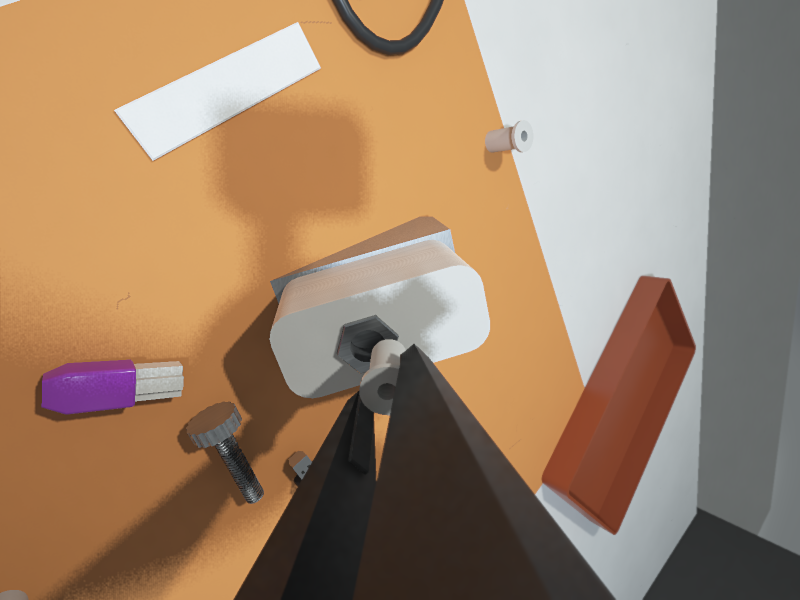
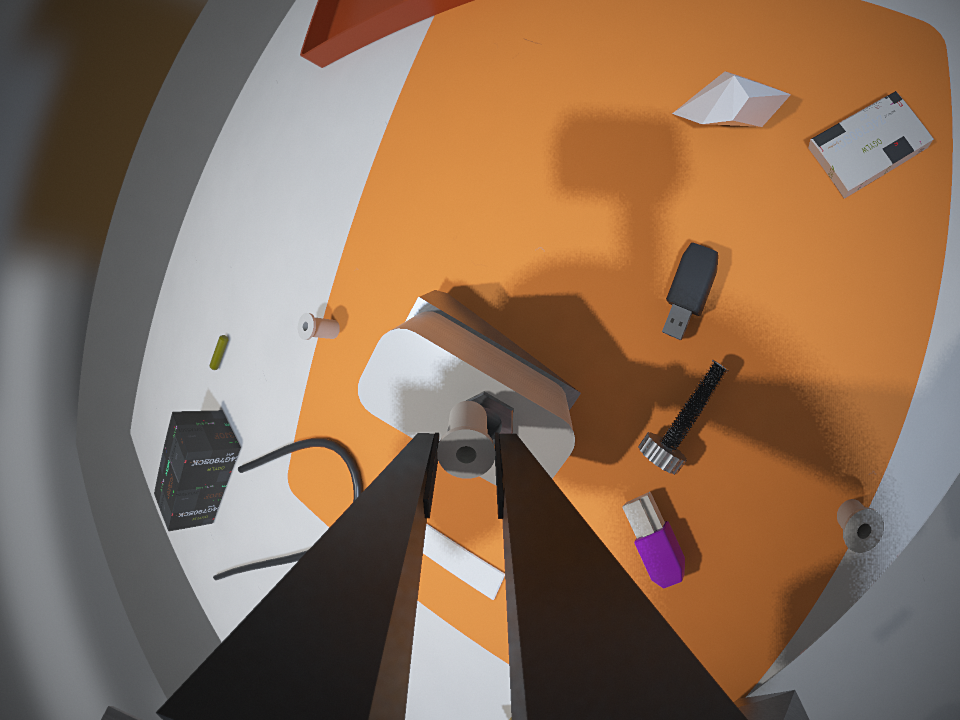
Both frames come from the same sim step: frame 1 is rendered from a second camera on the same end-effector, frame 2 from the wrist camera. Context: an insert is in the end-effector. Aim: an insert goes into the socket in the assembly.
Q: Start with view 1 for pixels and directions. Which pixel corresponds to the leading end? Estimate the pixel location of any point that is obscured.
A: [389, 355]
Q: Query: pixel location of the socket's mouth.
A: [368, 346]
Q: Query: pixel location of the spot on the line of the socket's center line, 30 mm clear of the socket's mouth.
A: [377, 392]
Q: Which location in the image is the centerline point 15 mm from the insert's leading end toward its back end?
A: [388, 378]
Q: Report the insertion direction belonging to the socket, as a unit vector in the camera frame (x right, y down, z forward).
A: [-0.15, -0.34, 0.93]
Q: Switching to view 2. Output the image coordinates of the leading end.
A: [468, 417]
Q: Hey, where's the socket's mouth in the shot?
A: [483, 424]
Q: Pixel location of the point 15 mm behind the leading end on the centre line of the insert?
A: [466, 441]
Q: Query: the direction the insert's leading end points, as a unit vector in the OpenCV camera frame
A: [0.00, -0.35, 0.94]
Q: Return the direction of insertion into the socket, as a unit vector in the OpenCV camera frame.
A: [0.11, -0.24, 0.96]
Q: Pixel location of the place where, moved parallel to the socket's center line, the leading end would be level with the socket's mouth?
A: [470, 410]
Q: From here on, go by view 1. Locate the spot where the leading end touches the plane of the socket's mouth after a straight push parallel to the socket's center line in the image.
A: [386, 346]
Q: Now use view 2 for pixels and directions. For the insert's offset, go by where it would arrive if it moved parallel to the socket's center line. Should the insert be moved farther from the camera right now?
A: Yes
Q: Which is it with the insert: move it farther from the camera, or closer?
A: Move it farther from the camera, 3.6 mm.
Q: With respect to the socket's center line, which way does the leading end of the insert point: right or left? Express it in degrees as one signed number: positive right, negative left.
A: -7.9
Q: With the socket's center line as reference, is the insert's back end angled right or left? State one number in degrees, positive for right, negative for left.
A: 7.9
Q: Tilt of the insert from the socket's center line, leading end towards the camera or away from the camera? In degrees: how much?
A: towards, 4.2°
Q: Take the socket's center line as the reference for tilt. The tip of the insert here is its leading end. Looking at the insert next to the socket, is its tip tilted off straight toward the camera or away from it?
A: Its tip is tilted off toward the camera.
